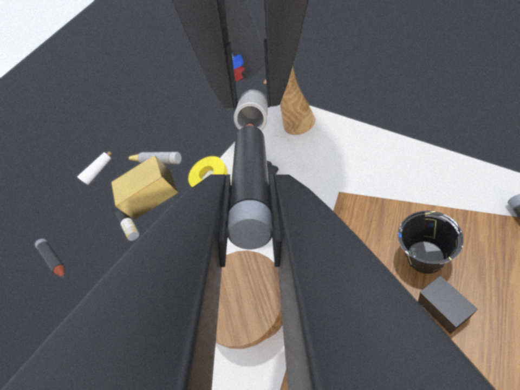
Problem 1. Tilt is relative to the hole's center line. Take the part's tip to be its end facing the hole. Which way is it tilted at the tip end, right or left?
left

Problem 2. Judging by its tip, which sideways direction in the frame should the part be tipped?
Right

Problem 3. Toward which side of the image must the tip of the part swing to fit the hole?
Right
